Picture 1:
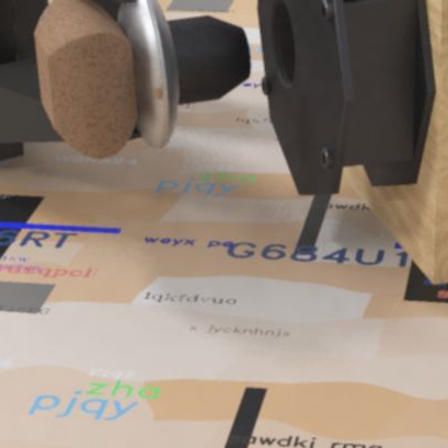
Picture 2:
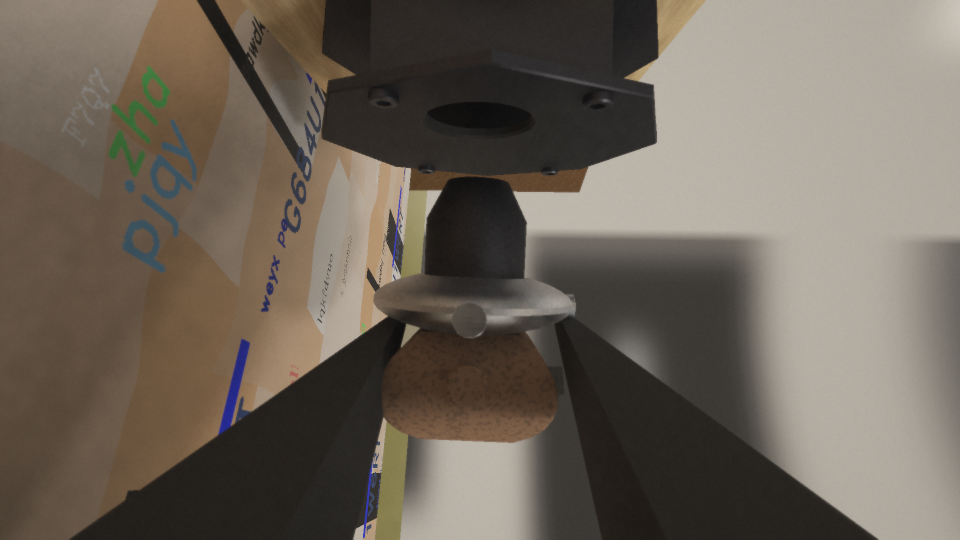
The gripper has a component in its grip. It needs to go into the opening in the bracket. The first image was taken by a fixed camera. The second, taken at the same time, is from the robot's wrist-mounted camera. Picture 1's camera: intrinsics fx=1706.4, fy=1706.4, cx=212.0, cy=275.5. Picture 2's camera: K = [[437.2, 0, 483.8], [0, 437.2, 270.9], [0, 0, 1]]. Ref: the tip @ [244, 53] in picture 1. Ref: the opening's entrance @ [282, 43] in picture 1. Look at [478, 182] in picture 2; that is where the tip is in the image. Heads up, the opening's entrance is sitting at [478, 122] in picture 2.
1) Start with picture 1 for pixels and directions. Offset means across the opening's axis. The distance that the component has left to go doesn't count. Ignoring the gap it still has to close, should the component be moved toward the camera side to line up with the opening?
No
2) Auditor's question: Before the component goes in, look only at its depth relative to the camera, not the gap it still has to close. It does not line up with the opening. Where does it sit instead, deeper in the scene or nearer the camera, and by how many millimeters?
Nearer the camera, 5.1 mm
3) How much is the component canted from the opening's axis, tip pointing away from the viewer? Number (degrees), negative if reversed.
0
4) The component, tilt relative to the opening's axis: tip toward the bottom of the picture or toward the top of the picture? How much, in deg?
2° up
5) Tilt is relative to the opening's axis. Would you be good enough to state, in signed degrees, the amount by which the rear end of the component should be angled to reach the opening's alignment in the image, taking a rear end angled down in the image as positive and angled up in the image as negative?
-2°
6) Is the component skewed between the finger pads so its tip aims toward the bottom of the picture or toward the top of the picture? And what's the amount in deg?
2° up
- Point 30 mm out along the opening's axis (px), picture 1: [191, 53]
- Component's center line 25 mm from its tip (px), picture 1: [167, 63]
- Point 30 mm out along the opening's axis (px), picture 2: [477, 241]
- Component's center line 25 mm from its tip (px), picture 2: [474, 276]
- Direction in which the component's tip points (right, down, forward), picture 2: [0.04, -1.00, -0.02]
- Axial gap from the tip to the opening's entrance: 14.1 mm
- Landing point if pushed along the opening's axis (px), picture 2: [479, 129]
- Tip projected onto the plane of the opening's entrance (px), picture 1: [287, 48]
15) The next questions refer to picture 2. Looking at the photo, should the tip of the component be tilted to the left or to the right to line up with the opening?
To the left.
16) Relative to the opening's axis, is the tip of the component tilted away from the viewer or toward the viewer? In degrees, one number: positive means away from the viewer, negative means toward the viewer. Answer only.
0
